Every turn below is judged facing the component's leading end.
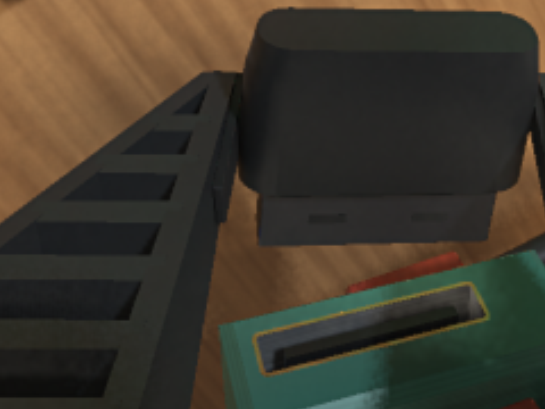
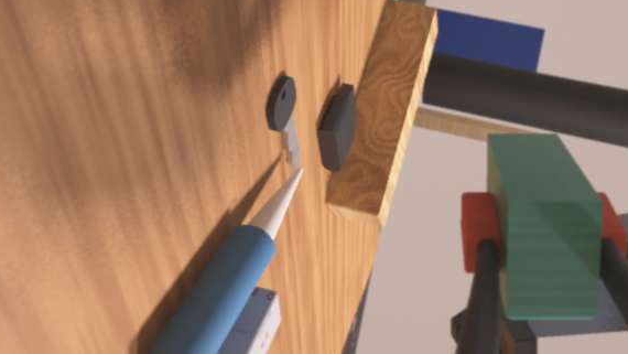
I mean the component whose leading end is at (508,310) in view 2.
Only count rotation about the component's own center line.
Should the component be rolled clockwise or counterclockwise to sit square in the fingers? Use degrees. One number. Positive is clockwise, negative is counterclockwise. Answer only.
-9

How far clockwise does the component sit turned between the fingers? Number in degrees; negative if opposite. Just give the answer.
9
